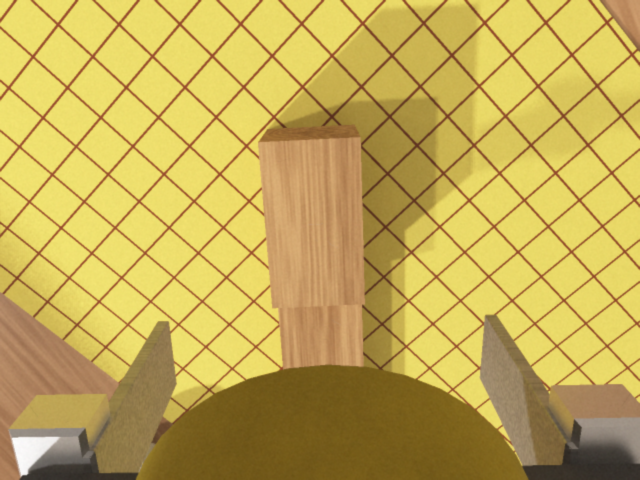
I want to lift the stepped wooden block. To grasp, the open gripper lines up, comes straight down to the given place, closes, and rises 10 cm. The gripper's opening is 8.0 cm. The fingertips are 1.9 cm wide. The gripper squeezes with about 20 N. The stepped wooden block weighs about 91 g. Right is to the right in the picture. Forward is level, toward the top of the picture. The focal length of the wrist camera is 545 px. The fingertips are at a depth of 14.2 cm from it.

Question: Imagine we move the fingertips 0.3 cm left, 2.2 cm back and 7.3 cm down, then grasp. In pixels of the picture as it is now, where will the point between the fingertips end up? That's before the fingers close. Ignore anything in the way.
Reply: (318, 303)

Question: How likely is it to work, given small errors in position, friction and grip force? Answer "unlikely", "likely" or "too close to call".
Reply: unlikely

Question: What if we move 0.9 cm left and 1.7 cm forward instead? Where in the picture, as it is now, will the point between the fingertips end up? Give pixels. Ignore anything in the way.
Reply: (290, 288)
